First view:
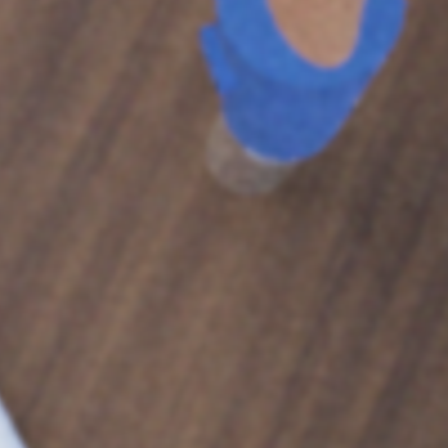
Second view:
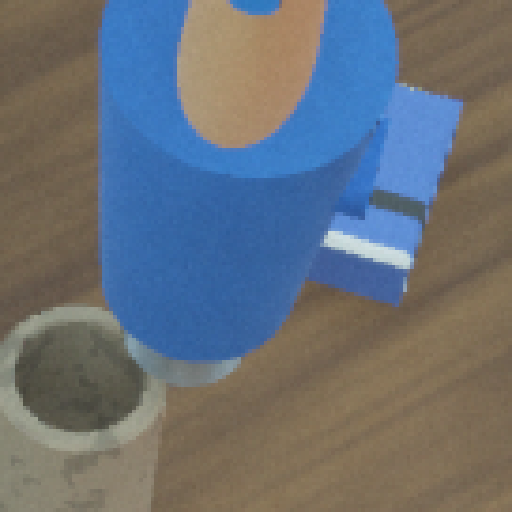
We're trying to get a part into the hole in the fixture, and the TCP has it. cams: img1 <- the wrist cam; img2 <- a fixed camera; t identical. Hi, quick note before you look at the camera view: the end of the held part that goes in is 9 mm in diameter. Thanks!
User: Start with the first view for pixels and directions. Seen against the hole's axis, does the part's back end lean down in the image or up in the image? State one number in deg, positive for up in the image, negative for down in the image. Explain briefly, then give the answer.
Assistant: Leading end at (275, 128)
30 mm back along its center line: (302, 29)
If it were straight, that would be at (328, 63)
The difference has a component of 33.3 px up in the image
At about 9.89 px/mm, that's 33.3 / 9.89 = 3.4 mm
Its back end leans asin(3.4 / 30) = 7° that way, so its leading end points down in the image
Answer: 7
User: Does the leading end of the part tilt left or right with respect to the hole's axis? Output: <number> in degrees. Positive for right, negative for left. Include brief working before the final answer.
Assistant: Leading end at (275, 128)
30 mm back along its center line: (302, 29)
If it were straight, that would be at (328, 63)
The difference has a component of 26.2 px left
At about 10.04 px/mm, that's 26.2 / 10.04 = 2.6 mm
Its back end leans asin(2.6 / 30) = 5° that way, so its leading end points right
Answer: 5
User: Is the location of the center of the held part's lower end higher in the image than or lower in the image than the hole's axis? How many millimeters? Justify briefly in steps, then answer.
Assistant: Leading end at (275, 128), hole at (312, 73)
Gap along the axis ≈ 0.8 mm
Pushed straight in, it lands at (273, 129)
Its miss has a component of 58.2 px down in the image
Scale that way ≈ 8.44 px/mm
Offset = 58.2 / 8.44 = 6.9 mm
Answer: 6.9 mm lower
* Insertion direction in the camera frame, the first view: [-0.22, 0.18, 0.96]
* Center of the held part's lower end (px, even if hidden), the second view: (185, 331)
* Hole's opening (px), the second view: (80, 374)
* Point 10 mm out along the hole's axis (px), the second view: (87, 292)
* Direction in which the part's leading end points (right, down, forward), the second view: [0.00, 0.47, 0.88]
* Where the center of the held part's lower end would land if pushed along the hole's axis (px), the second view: (184, 337)
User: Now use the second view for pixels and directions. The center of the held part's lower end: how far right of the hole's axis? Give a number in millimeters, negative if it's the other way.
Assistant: 7.0
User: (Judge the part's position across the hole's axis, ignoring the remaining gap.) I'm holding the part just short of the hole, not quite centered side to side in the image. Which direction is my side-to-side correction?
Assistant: Leftward.
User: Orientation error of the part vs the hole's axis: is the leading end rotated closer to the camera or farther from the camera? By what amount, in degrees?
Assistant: 8° farther
